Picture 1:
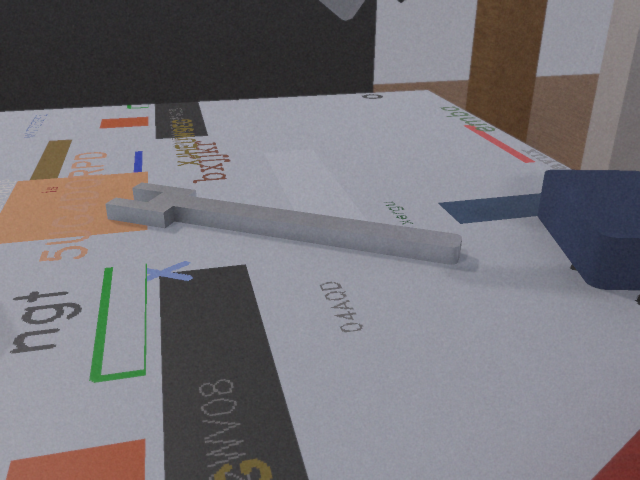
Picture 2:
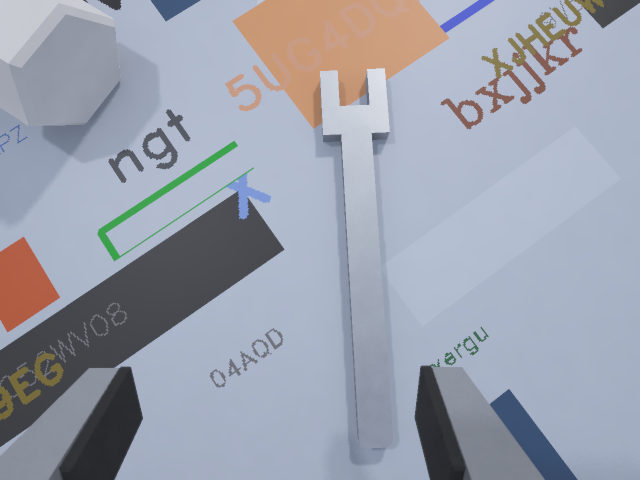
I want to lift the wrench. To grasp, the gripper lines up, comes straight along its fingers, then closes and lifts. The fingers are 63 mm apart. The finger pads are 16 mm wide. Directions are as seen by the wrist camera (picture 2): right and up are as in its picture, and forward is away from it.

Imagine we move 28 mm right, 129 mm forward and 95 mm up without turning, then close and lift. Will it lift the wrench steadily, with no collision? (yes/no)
yes

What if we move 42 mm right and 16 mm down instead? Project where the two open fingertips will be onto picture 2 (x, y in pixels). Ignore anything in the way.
[321, 461] and [601, 461]

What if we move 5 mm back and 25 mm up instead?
[128, 286] and [421, 285]
